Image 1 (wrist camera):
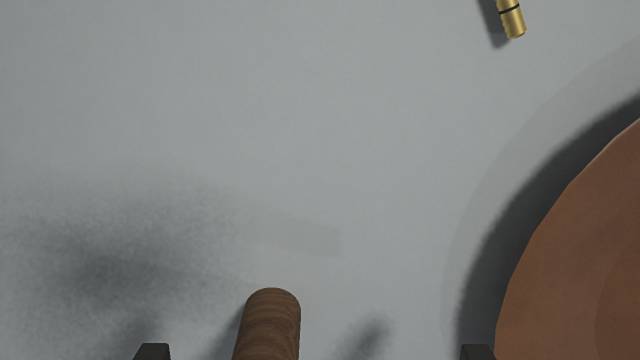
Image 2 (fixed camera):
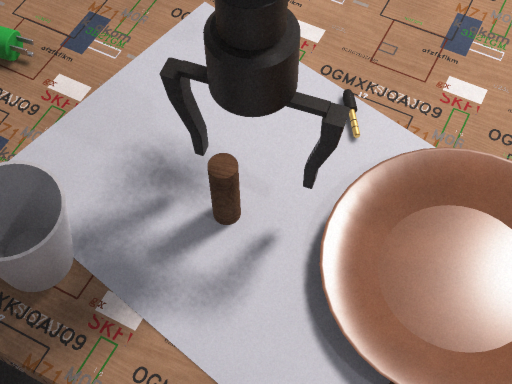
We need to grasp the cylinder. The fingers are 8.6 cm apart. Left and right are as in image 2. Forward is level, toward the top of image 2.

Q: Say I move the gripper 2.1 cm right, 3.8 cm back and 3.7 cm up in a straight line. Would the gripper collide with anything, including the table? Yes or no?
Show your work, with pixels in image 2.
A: Path of the gripper's tip: (254, 165) to (282, 180)
Height above the table: 5.3 cm to 9.0 cm
After 2.5 cm, a finger hits the cylinder at (212, 161).
Answer: Yes
